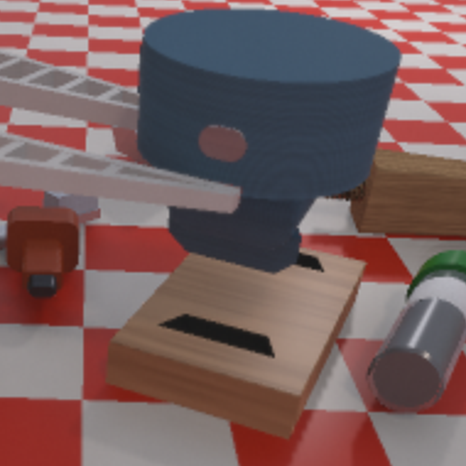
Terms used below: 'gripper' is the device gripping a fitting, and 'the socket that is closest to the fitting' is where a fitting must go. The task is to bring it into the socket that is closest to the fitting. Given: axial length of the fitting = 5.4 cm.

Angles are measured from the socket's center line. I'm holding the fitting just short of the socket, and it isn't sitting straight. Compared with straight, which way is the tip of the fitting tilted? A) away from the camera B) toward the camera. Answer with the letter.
A

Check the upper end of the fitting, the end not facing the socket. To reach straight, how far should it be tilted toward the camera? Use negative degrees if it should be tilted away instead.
-5.0°

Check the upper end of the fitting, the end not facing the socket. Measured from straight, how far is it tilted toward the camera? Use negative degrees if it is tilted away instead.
5.0°
